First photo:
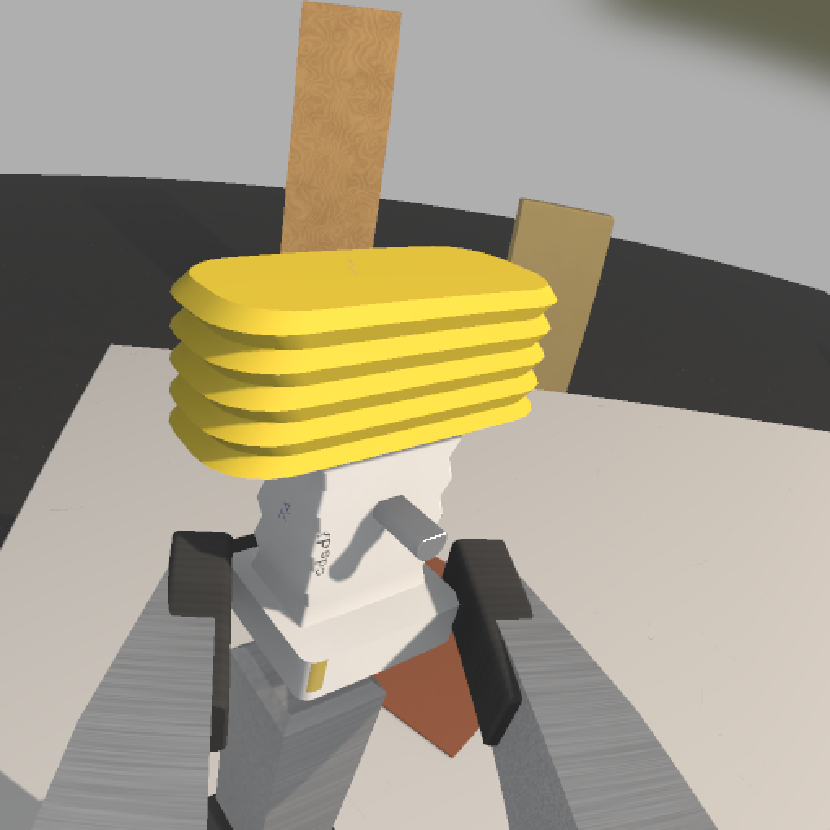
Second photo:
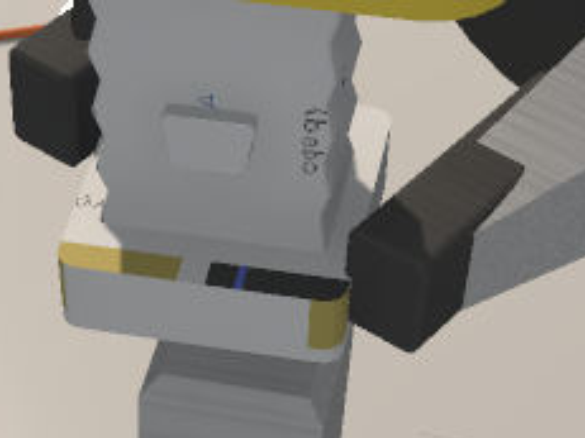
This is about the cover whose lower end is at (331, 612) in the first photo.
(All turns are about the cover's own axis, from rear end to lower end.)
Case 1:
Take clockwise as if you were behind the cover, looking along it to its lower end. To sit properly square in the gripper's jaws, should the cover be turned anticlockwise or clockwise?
Clockwise
